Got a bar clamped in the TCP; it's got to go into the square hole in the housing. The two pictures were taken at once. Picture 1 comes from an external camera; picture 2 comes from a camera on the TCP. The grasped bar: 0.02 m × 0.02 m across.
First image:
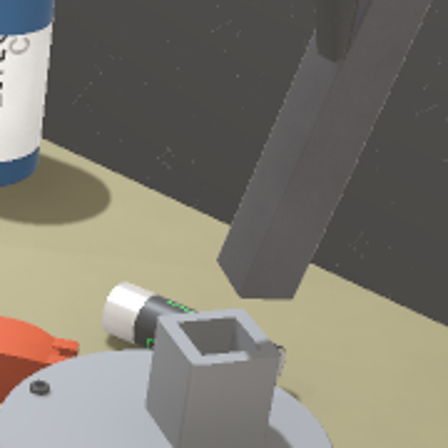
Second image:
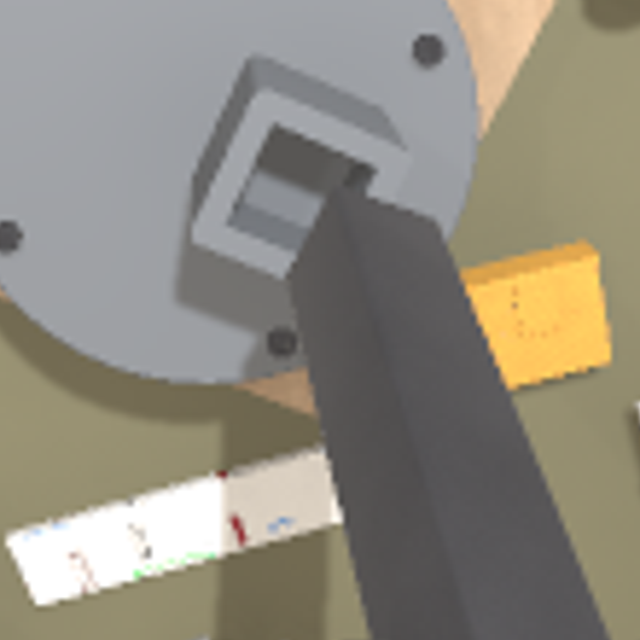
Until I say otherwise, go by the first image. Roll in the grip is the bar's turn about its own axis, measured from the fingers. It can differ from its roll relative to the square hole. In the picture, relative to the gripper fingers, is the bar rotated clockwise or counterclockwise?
It's rotated clockwise.

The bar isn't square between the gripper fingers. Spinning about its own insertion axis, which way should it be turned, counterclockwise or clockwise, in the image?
counterclockwise

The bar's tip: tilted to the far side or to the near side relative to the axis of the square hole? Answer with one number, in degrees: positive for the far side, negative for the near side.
5

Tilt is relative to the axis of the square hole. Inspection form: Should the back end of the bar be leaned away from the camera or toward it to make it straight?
The back end should be leaned 5° away from the camera.

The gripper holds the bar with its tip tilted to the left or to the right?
The tip is tilted to the left.

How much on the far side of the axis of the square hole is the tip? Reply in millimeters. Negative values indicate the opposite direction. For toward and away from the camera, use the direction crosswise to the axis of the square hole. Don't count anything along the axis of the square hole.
5
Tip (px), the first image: [254, 279]
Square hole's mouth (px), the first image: [218, 335]
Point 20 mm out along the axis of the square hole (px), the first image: [227, 280]
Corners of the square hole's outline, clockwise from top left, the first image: [176, 322], [235, 316], [261, 349], [201, 355]
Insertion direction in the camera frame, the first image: [-0.15, 0.88, 0.44]
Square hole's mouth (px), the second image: [301, 196]
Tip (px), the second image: [361, 251]
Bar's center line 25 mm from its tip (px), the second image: [390, 338]
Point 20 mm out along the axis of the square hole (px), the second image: [310, 231]
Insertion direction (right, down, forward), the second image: [-0.15, -0.48, 0.87]
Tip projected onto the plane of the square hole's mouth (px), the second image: [348, 216]
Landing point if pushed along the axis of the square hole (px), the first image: [245, 332]
